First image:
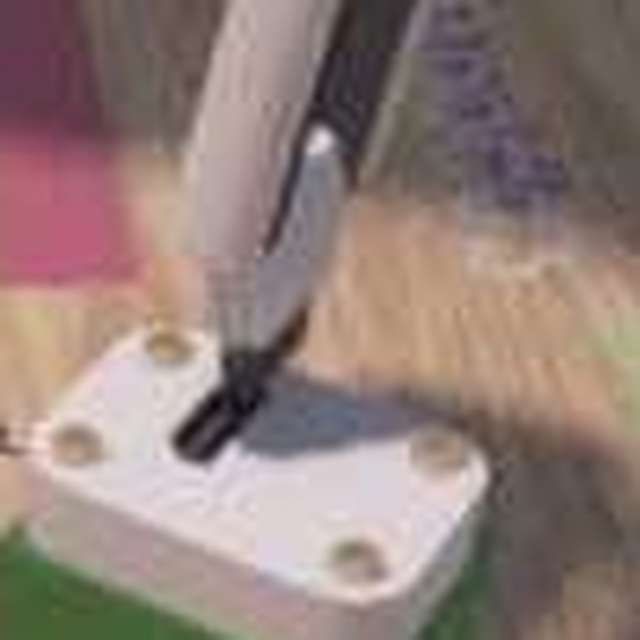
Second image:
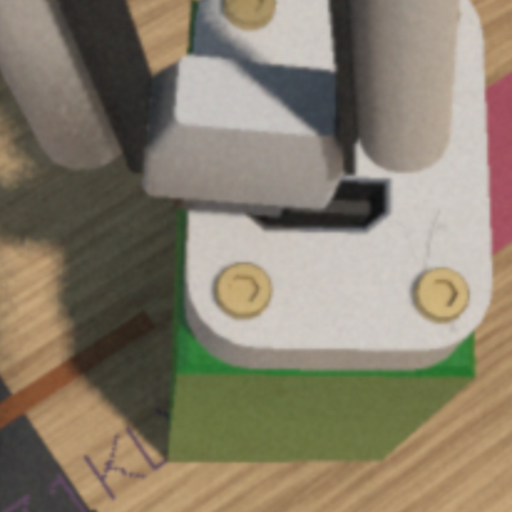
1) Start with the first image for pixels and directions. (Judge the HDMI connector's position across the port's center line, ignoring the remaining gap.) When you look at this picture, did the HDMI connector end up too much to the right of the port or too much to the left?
right

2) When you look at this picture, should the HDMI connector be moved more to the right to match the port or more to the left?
left

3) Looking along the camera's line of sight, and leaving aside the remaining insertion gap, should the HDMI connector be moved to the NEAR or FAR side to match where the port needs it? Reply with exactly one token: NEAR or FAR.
NEAR

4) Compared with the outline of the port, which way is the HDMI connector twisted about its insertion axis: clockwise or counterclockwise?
It's twisted clockwise.
